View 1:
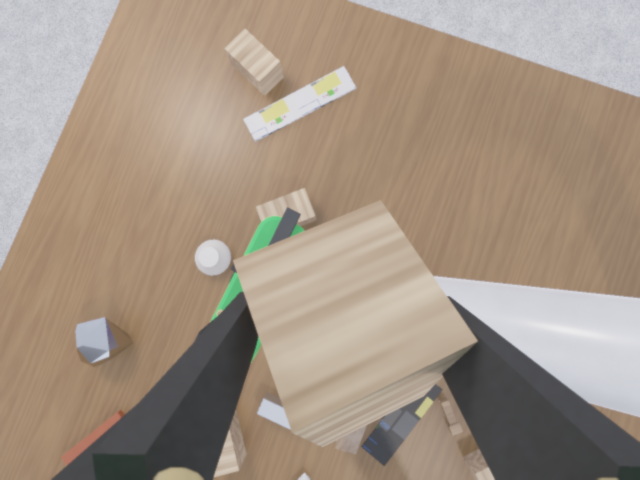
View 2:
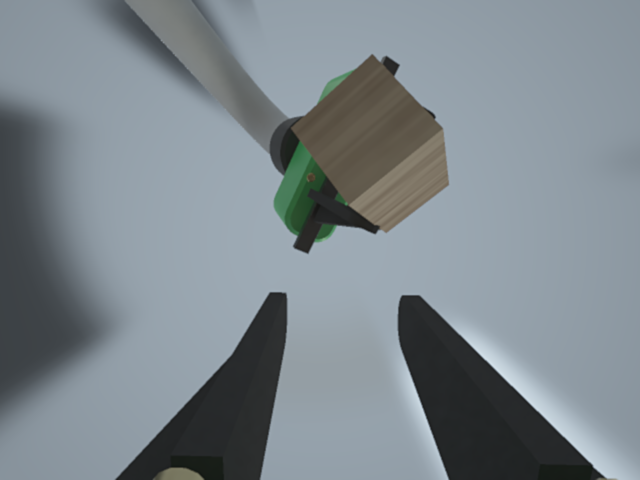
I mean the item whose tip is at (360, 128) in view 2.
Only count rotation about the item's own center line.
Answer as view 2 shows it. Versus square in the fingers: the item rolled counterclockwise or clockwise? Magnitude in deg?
clockwise, 25°

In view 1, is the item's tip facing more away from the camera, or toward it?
away
